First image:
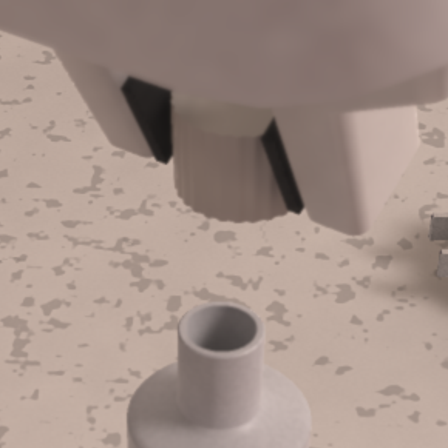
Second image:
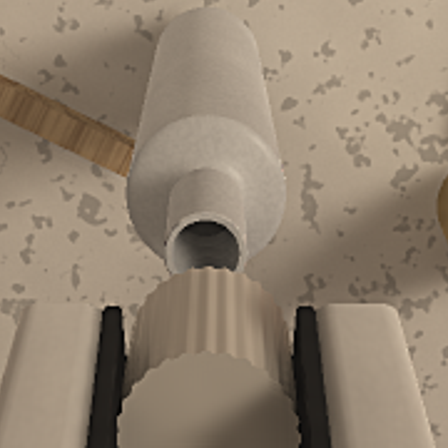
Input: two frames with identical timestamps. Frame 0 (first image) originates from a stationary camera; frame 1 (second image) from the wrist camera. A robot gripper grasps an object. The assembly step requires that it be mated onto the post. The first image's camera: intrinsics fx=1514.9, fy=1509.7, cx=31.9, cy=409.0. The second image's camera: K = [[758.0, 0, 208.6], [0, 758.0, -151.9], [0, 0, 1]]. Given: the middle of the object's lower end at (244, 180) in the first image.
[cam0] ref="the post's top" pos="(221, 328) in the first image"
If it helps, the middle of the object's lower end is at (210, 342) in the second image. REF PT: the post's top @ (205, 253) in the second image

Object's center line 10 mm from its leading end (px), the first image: (244, 111)
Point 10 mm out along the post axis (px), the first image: (223, 268)
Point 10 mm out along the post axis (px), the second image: (205, 300)
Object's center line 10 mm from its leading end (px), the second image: (208, 418)
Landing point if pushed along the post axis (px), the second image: (209, 230)
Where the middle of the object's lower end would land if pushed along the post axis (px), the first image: (238, 316)

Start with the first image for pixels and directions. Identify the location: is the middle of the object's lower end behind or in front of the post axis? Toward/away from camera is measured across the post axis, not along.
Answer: Behind

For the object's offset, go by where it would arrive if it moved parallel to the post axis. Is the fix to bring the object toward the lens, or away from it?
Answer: Toward the lens, 2 mm.

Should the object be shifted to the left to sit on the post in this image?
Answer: Yes

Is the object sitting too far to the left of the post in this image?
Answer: No

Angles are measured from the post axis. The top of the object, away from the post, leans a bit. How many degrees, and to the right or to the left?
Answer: 2° to the left

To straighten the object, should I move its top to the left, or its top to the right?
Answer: Top to the right
